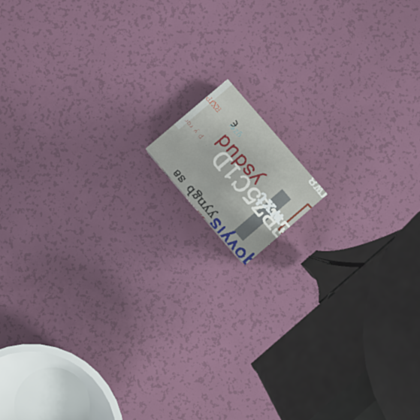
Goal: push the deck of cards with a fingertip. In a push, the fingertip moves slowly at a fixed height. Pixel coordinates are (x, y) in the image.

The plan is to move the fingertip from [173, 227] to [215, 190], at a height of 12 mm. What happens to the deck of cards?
It slides along with almost no turn.
